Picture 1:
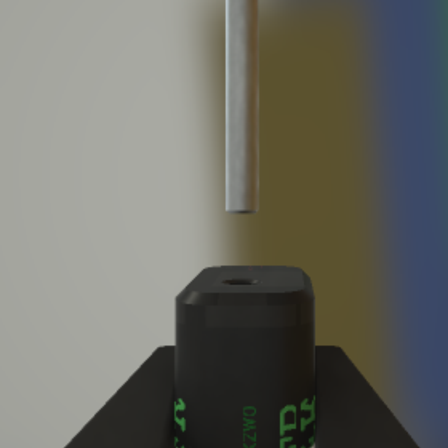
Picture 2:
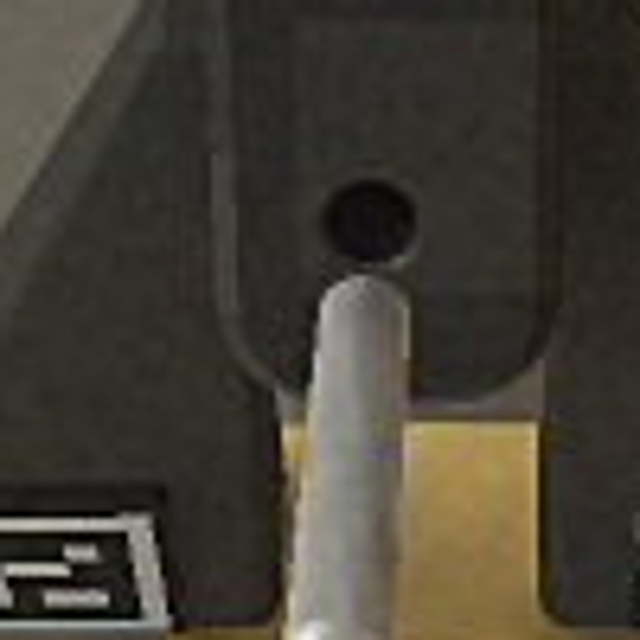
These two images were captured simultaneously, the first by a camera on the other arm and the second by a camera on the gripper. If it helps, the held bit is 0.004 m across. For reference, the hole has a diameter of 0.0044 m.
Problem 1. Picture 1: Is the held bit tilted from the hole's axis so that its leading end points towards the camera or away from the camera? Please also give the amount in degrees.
0 degrees

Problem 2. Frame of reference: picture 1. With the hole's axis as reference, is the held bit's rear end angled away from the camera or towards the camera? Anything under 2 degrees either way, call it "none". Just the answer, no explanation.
none
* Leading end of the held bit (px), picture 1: [241, 213]
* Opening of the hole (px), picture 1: [241, 281]
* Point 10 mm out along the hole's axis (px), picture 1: [241, 202]
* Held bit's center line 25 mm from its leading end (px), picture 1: [241, 14]
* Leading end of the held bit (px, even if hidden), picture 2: [364, 311]
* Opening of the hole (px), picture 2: [371, 226]
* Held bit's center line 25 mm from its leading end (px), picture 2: [340, 628]
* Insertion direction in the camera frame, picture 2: [-0.03, -0.41, 0.91]
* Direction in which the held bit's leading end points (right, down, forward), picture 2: [-0.03, -0.41, 0.91]
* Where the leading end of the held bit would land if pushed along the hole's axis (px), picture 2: [371, 226]
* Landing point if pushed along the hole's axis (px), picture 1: [241, 281]

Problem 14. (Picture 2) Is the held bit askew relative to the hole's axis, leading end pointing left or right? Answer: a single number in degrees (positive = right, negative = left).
0
